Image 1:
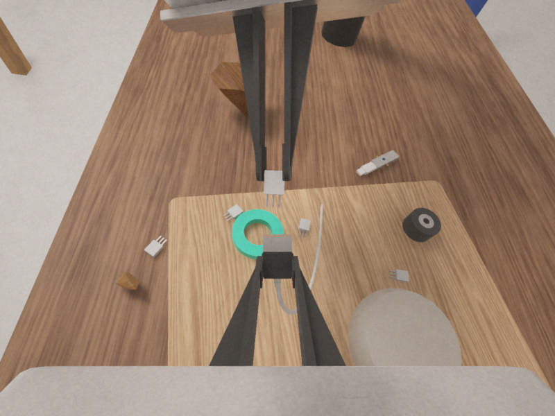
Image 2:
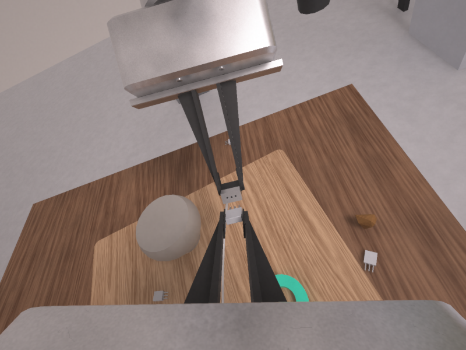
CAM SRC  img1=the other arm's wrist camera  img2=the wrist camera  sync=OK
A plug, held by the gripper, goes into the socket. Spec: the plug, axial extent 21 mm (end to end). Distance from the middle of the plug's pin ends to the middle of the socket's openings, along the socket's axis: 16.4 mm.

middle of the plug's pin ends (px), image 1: (273, 207)
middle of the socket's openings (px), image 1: (277, 235)
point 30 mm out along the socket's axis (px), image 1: (277, 183)
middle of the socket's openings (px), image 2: (231, 197)
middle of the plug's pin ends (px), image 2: (234, 206)
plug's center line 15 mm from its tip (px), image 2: (234, 216)
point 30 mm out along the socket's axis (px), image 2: (231, 214)
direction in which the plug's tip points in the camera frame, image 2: [0.04, -0.33, 0.94]
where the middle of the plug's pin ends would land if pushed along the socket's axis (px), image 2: (234, 197)
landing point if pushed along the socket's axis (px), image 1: (273, 235)

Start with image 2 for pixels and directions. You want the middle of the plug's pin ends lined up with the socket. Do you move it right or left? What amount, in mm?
2.7 mm left

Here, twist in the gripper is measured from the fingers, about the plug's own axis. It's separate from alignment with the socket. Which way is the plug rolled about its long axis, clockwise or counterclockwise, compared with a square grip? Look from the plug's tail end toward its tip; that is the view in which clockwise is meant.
counterclockwise

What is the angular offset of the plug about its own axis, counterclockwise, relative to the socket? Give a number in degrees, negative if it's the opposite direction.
+2

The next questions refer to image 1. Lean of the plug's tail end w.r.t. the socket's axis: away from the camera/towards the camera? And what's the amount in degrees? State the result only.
0°
